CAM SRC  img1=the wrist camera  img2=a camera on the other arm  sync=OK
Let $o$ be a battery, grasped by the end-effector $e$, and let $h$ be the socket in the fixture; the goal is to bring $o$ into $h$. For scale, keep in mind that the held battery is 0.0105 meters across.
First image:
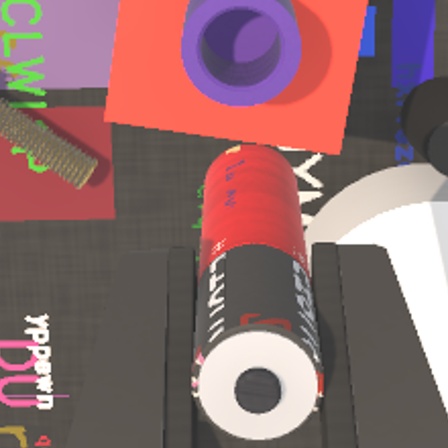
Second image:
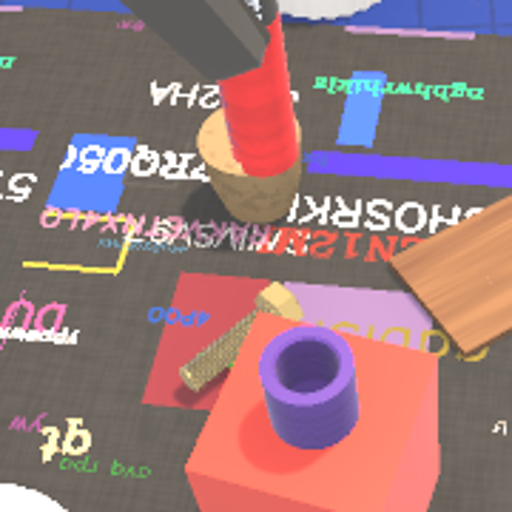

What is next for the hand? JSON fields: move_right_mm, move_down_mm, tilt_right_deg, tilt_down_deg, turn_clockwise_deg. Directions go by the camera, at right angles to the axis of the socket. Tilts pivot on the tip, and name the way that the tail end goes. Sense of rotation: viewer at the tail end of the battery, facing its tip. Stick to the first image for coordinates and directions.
{"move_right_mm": -0.4, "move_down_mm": -0.4, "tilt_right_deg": 0, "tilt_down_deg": 0, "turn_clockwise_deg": 0}
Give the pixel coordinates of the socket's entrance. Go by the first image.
(241, 49)
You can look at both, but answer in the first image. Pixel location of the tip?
(250, 187)
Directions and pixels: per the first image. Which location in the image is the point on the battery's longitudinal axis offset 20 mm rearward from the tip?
(253, 260)
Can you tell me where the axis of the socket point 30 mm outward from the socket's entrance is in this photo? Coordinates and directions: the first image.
(243, 104)
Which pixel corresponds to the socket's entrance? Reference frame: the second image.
(306, 364)
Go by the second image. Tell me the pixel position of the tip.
(266, 154)
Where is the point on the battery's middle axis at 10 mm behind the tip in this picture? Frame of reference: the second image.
(257, 107)
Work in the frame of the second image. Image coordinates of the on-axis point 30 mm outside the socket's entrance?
(289, 271)
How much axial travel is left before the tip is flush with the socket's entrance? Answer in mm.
60.3 mm
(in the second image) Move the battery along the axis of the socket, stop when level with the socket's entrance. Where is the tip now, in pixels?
(304, 366)
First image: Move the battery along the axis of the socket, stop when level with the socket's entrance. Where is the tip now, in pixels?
(243, 51)
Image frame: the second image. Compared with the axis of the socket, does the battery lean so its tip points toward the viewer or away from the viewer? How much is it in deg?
0°
